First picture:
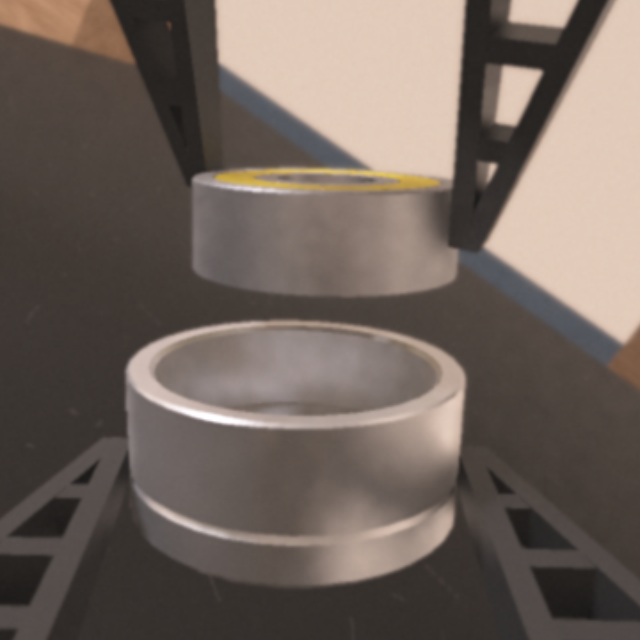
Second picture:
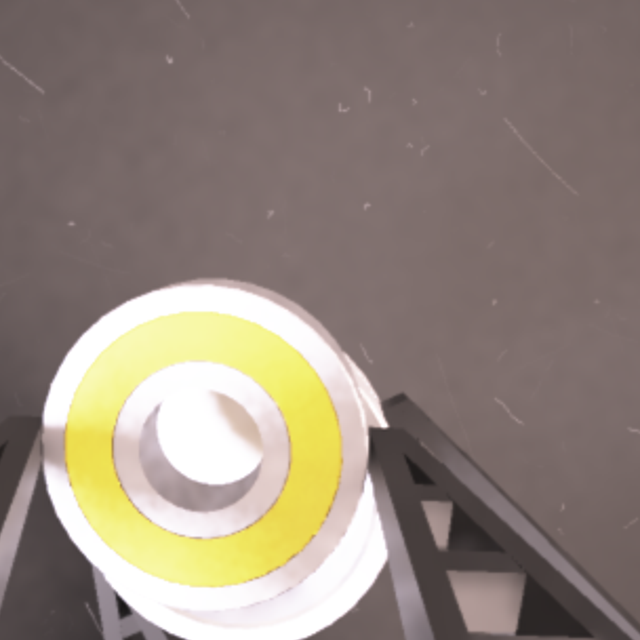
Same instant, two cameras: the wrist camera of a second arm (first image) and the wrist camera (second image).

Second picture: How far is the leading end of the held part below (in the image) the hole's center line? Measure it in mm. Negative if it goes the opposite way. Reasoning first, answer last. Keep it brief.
Leading end at x=213, y=427, hole at x=233, y=491
Gap along the axis ≈ 12.8 mm
Pushed straight in, it lands at x=223, y=410
Its miss has a component of 80.5 px up in the image
Scale that way ≈ 6.27 px/mm
Offset = 80.5 / 6.27 = 12.8 mm
Answer: -12.8
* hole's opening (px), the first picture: x=295, y=363
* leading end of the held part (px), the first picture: x=324, y=267
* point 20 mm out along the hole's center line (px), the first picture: x=298, y=234
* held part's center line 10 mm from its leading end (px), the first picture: x=326, y=206
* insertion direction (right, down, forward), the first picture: [-0.02, 0.96, 0.26]
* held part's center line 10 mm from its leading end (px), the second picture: x=204, y=442
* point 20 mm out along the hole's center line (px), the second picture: x=218, y=531
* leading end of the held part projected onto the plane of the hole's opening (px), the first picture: x=321, y=341
